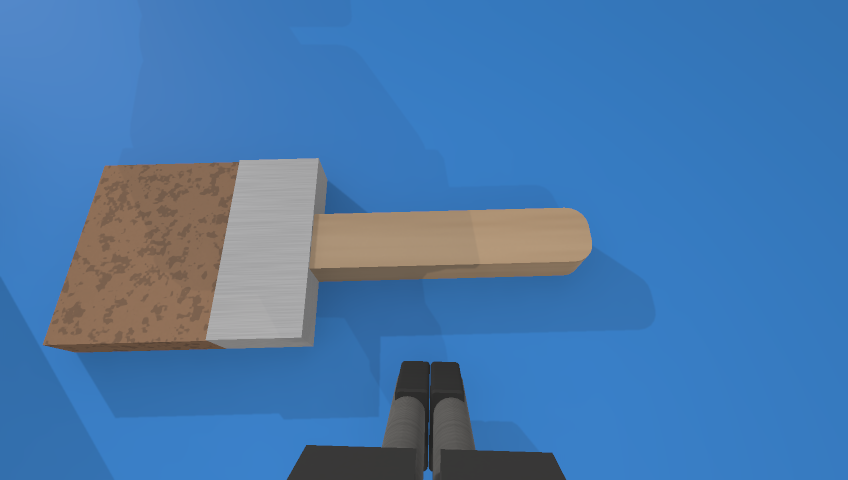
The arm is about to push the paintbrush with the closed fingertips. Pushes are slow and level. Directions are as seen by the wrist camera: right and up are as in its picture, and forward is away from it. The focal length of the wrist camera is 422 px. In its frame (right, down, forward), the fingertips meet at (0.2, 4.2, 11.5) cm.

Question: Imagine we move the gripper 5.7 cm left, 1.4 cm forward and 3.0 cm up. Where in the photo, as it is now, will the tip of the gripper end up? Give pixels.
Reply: (241, 279)

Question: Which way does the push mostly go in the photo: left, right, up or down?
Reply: left

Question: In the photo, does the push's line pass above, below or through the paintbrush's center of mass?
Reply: Below it

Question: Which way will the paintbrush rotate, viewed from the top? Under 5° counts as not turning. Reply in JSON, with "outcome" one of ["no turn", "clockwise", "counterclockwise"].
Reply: {"outcome": "clockwise"}

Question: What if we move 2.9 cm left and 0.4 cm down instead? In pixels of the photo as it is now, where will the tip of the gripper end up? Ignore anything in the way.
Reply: (324, 410)
